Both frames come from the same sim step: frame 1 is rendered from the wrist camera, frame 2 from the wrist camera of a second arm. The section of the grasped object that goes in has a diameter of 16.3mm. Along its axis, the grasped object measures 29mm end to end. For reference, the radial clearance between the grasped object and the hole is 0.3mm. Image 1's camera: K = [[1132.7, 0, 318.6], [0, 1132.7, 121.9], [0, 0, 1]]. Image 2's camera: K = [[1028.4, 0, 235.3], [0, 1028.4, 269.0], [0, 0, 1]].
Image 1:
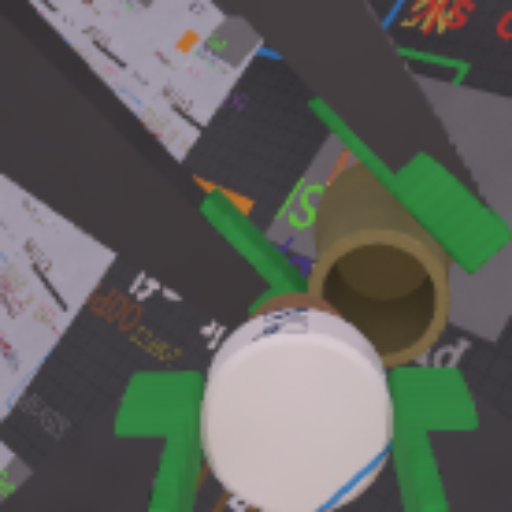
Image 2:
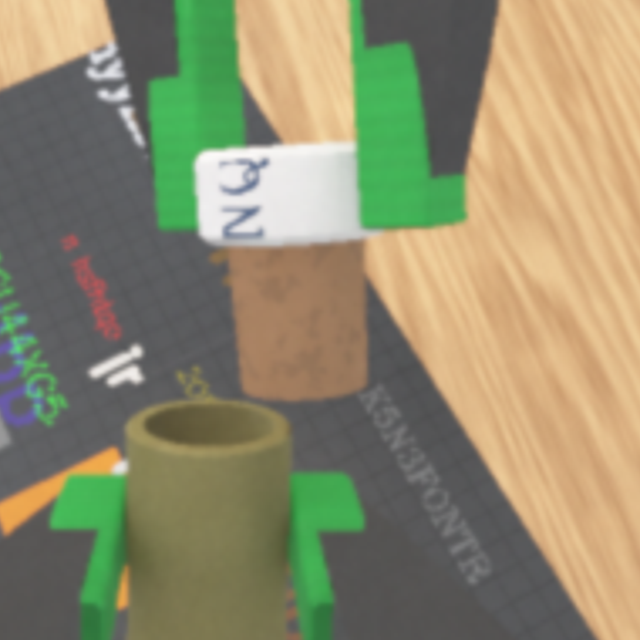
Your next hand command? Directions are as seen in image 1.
Tilt the grasped object's back end 6 degrees left, pivoting on its leading end. Move the grasped object 10.1 mm right and 7.1 mm to the near side. Then guide it straight in.
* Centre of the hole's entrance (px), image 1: [378, 300]
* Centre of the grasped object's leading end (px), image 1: [295, 344]
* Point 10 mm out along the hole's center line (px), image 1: [375, 321]
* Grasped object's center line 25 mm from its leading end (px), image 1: [296, 414]
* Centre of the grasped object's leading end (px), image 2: [304, 385]
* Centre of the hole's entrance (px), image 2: [209, 423]
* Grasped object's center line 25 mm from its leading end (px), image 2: [292, 180]
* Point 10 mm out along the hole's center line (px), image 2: [209, 347]
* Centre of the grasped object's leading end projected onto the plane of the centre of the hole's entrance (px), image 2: [303, 435]
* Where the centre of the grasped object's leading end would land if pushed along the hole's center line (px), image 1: [300, 330]
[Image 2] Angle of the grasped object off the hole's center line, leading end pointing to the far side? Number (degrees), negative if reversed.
-4
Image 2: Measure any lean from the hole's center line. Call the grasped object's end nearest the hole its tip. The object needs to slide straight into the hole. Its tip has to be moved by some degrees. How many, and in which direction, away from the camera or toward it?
4 degrees, away from the camera.
